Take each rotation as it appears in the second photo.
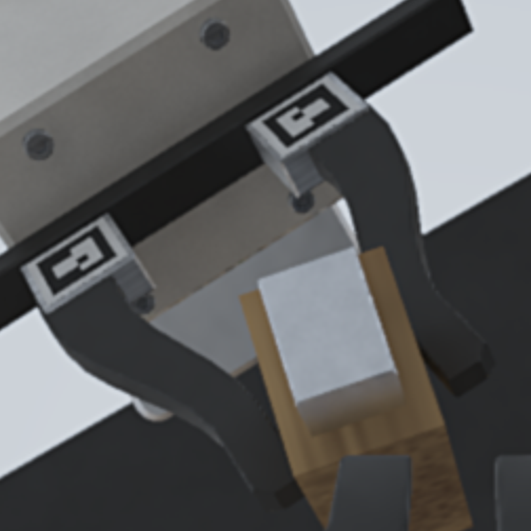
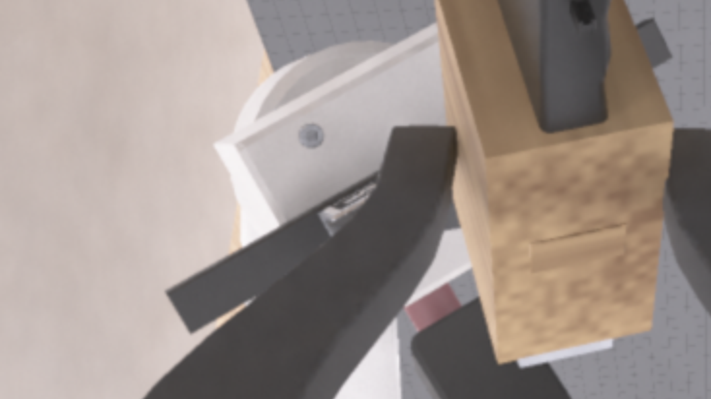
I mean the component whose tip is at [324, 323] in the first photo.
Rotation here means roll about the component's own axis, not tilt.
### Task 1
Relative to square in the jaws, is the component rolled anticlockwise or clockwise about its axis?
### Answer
anticlockwise

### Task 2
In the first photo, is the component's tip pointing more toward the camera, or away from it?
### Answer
toward
